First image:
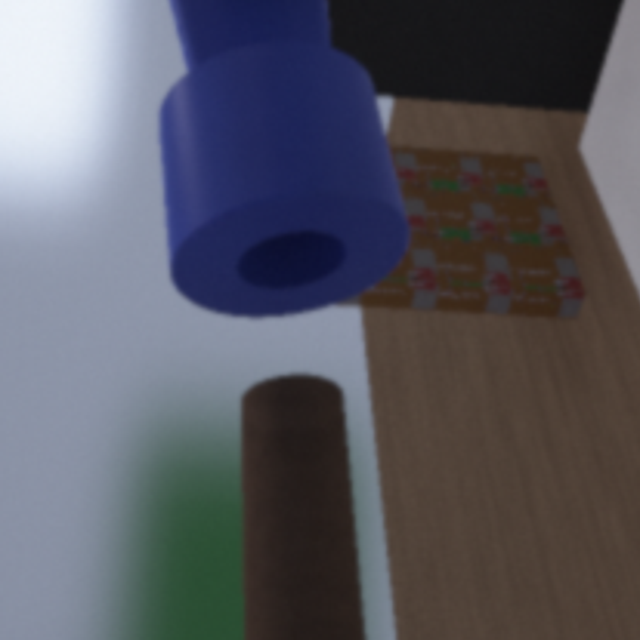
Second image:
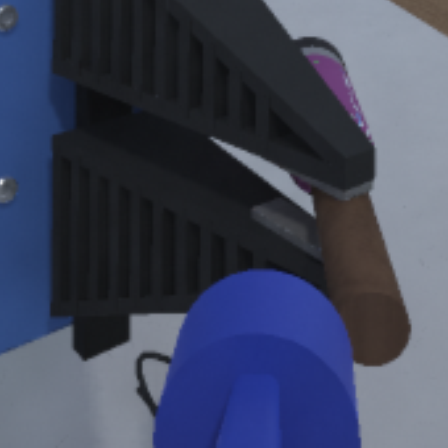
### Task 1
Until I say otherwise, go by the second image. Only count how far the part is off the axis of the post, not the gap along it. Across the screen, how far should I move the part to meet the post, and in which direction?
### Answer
12.8 mm to the right

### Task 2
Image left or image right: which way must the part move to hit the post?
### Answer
Image right

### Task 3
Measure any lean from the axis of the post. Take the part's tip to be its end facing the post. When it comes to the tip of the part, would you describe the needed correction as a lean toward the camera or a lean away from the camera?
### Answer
Toward

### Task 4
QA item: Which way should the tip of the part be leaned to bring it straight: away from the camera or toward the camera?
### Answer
The tip should be leaned 6° toward the camera.

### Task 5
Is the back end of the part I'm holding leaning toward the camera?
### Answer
Yes.

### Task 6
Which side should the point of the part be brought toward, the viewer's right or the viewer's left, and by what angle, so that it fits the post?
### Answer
The viewer's left, 3°
